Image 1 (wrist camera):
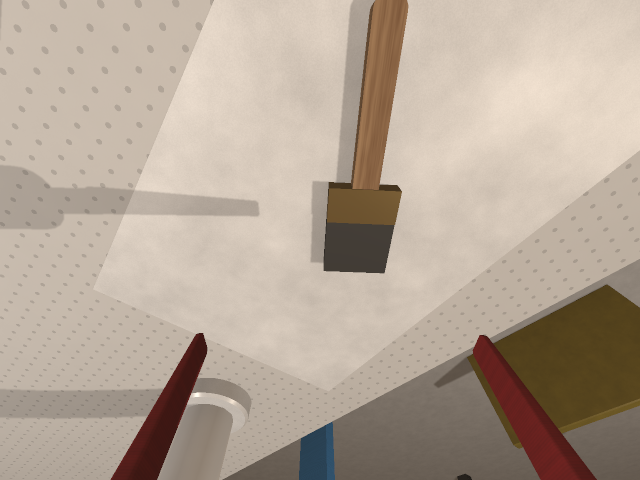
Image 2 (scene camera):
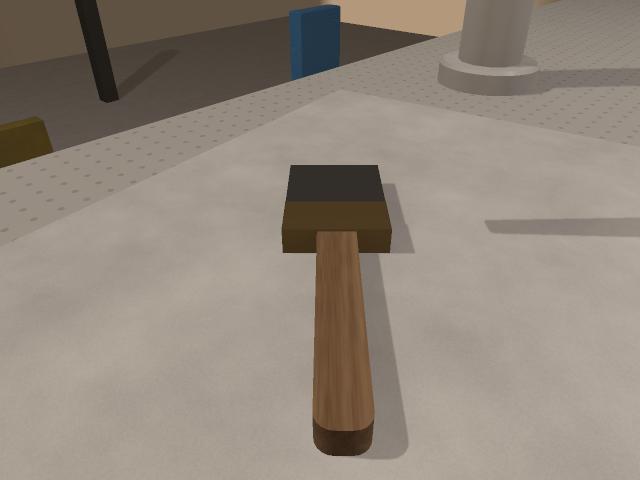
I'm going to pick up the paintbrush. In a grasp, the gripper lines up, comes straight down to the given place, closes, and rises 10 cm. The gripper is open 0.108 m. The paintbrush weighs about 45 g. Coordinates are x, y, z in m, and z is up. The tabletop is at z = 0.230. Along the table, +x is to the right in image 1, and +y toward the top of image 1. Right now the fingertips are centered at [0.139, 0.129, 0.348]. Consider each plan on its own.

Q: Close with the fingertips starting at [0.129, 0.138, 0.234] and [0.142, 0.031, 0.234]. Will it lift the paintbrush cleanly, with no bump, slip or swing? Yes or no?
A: No

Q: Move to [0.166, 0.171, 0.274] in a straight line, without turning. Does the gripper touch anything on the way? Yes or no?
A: No

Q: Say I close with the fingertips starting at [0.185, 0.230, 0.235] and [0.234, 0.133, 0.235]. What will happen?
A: The fingers miss it, and close on air.
